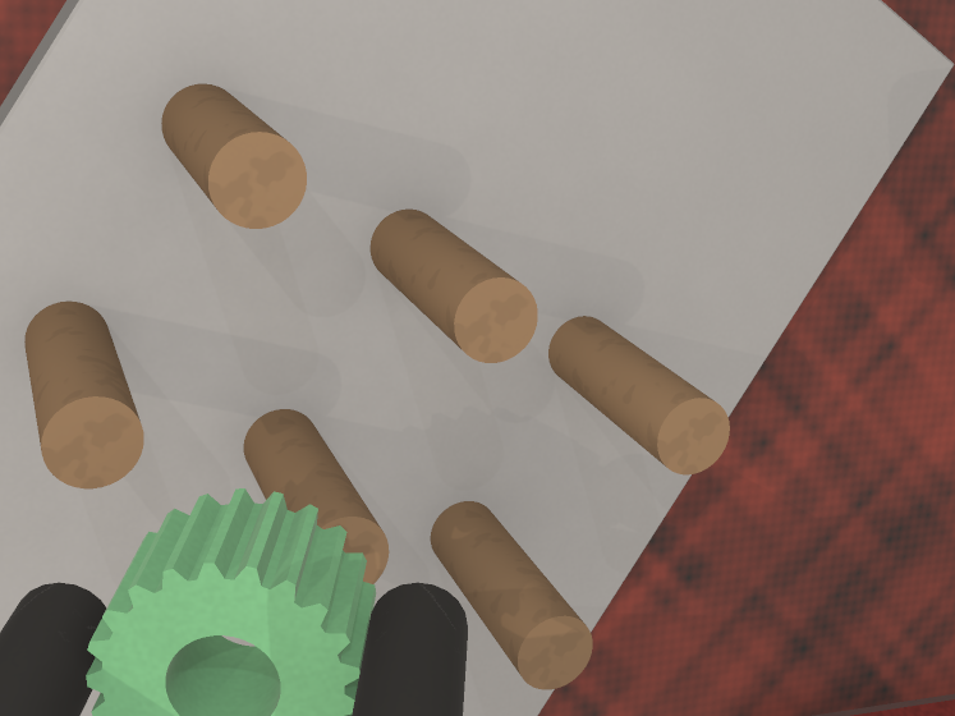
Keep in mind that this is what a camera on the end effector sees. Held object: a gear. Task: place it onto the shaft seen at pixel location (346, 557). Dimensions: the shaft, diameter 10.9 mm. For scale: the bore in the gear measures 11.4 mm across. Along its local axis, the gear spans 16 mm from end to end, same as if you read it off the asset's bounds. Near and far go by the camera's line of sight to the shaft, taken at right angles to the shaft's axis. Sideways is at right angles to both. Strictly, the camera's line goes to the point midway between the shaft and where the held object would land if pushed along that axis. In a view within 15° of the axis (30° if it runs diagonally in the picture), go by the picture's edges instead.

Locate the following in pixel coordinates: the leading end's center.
[252, 601]
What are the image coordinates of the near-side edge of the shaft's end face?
[329, 522]
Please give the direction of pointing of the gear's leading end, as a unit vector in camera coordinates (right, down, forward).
[0.00, -0.30, 0.96]
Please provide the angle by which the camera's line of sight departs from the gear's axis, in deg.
33
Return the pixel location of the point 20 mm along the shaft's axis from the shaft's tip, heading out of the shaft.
[393, 641]
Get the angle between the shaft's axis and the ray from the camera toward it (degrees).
31
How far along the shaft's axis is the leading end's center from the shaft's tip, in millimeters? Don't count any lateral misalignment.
11.9 mm
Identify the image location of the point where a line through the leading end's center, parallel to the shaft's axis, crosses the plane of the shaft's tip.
[232, 552]
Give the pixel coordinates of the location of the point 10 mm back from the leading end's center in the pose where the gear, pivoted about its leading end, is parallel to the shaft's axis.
[271, 647]
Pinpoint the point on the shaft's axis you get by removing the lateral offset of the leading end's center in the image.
[373, 605]
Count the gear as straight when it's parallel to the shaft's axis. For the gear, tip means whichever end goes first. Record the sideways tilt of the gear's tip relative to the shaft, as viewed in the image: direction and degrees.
Right, 21°
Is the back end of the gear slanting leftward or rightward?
It slants leftward.
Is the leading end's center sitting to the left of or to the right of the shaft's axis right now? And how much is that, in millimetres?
11.6 mm left
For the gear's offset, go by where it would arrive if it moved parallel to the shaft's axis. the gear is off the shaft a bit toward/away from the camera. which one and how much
toward, 8.0 mm
